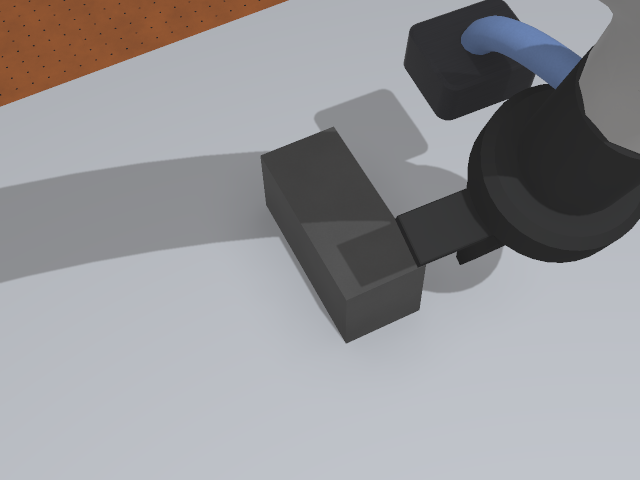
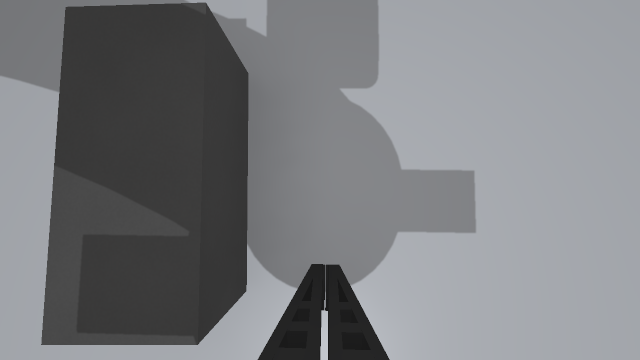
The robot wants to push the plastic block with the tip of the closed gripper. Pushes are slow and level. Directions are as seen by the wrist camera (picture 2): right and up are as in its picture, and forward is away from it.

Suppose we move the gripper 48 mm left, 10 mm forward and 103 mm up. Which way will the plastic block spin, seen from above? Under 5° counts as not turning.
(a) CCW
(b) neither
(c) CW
a

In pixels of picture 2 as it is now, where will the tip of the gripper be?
(213, 23)
